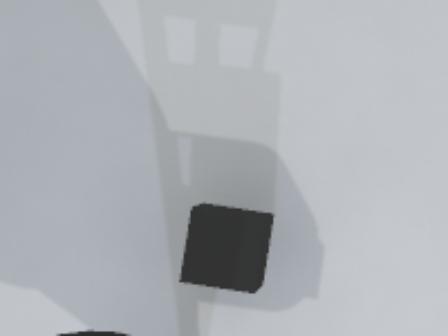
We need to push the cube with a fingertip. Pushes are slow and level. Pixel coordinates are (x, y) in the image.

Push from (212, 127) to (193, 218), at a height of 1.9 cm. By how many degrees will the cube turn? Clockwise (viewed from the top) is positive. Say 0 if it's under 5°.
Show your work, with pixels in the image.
In the image, it goes mostly down.
The center of mass is at (228, 246).
The push's line passes left of the center of mass.
Pushing down, left of the center of mass, turns it counterclockwise.
Answer: -23
